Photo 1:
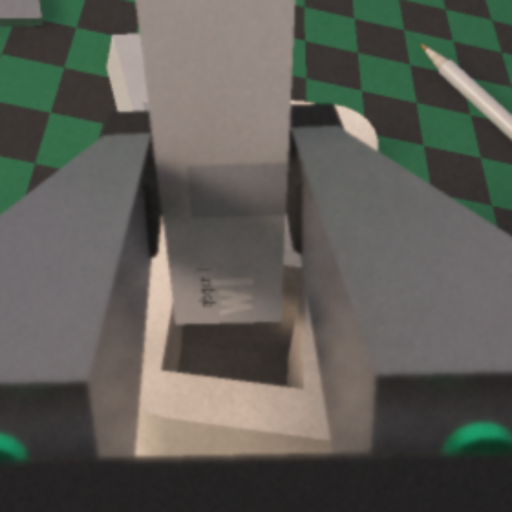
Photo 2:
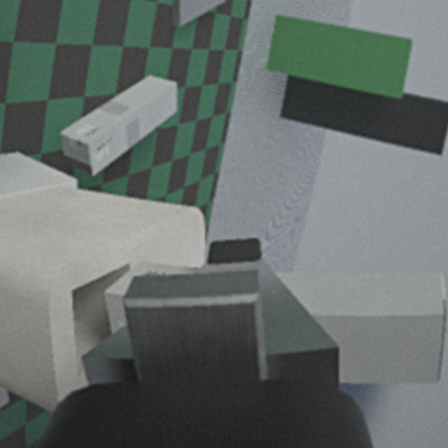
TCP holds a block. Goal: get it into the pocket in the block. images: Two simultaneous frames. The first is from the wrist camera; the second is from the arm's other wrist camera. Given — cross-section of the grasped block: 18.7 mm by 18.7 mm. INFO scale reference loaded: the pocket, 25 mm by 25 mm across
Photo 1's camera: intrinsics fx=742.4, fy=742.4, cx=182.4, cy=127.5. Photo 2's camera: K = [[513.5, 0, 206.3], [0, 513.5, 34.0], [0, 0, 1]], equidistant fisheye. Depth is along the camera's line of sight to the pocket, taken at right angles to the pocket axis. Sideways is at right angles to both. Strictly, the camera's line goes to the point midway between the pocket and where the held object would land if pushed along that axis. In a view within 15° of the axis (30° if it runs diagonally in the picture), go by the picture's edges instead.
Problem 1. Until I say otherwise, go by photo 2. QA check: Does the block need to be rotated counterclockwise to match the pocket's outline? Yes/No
No
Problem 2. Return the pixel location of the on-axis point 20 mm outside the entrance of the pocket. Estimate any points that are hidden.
(171, 336)
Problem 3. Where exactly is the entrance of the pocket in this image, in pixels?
(104, 317)
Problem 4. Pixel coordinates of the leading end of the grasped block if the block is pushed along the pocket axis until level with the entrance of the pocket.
(114, 302)
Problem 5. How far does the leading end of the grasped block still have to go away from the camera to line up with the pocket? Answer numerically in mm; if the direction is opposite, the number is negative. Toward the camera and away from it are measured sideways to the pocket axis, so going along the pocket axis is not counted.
-2.7
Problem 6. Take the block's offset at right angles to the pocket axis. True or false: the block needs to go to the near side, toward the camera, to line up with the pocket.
True
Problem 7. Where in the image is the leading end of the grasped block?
(126, 306)
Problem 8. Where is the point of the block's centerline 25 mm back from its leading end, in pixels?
(215, 318)
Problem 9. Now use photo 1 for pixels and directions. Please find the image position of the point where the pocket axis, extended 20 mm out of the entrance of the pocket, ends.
(243, 255)
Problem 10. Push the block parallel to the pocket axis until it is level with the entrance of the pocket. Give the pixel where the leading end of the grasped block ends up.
(225, 292)
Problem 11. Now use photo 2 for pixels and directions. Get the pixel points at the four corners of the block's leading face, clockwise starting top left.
(103, 292), (137, 263), (146, 317), (115, 349)
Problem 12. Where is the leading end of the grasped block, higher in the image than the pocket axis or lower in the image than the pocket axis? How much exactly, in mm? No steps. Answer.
4.8 mm higher
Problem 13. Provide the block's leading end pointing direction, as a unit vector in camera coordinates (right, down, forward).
[-0.93, 0.09, 0.37]
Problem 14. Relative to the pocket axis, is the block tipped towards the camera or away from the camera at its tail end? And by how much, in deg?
1° away
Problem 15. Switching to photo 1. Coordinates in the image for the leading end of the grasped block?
(226, 281)
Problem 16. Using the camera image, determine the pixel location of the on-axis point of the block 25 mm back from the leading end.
(222, 190)
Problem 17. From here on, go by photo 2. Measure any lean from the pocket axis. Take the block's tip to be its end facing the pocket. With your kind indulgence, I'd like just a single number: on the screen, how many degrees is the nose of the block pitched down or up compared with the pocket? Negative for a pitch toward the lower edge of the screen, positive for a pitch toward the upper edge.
-5°
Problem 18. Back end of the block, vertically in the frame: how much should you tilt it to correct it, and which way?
5°, down
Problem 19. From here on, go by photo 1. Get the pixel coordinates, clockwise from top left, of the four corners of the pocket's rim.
(180, 253), (306, 267), (303, 389), (160, 370)
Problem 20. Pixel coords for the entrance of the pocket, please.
(237, 316)
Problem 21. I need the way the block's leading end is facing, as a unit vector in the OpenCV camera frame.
[0.06, 0.74, 0.67]
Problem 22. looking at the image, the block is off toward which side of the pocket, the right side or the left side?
the left side
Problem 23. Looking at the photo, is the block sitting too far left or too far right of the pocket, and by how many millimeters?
Too far left, 2.6 mm
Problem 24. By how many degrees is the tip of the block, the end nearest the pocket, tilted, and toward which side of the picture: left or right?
4° to the right
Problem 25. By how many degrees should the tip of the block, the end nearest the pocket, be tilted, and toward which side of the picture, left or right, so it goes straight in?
4° to the left
